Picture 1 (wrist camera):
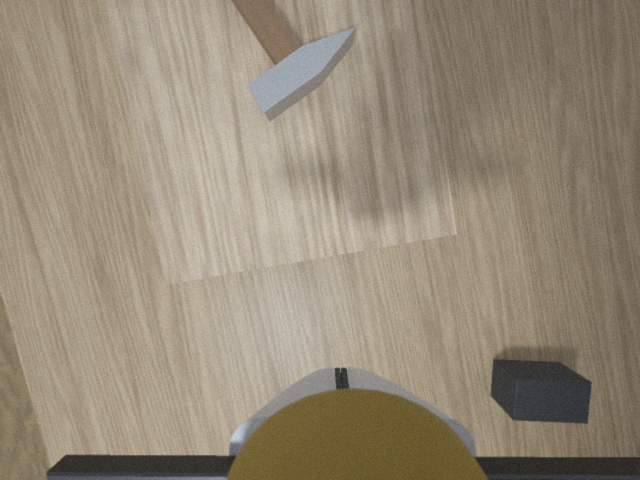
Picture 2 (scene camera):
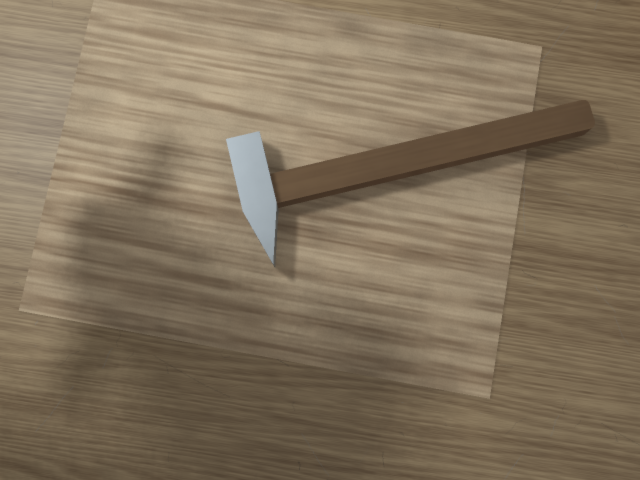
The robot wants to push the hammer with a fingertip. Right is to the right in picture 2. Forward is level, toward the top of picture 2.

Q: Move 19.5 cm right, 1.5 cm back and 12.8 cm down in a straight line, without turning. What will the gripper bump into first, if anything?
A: The hammer
